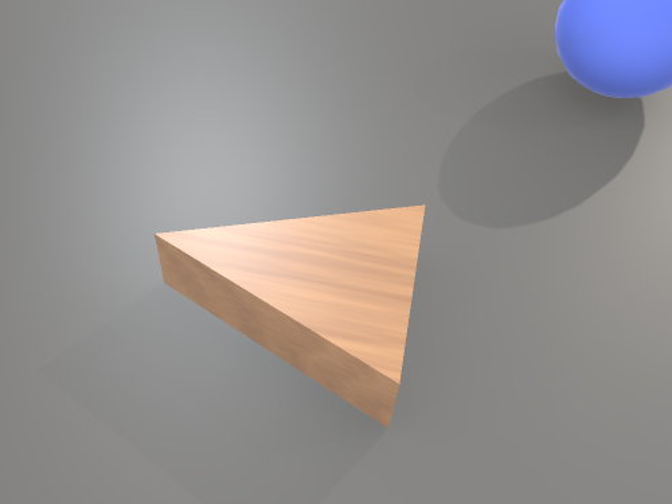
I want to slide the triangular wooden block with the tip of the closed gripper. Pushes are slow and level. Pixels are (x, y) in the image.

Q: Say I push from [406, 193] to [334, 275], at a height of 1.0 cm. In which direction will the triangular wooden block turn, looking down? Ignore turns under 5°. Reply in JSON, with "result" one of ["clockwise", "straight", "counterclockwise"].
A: {"result": "clockwise"}
